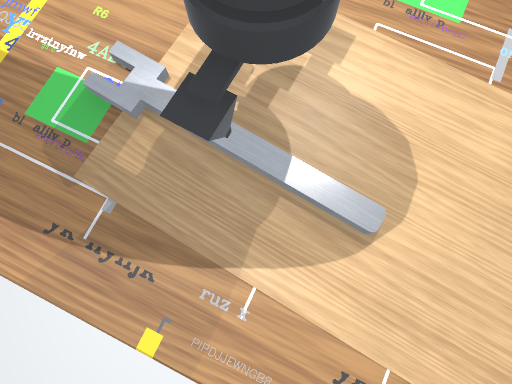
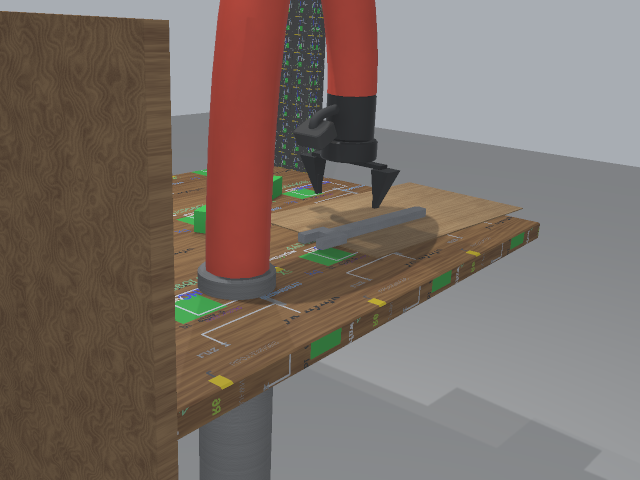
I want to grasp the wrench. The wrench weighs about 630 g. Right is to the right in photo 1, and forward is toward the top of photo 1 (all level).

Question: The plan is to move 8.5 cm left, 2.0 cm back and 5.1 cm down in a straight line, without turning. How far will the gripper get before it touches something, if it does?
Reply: About 6.9 cm
